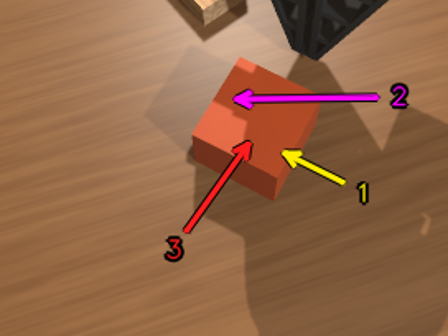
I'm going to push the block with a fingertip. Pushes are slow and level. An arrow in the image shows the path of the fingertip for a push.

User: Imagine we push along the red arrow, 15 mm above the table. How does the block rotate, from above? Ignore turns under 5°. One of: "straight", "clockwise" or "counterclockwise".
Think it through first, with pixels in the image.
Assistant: The push goes from [186, 230] to [248, 143].
In the image, it goes mostly up.
The center of mass is at [256, 129].
The push's line passes through the center of mass.
Pushing up, through the center of mass, slides it with almost no turn.
Answer: straight
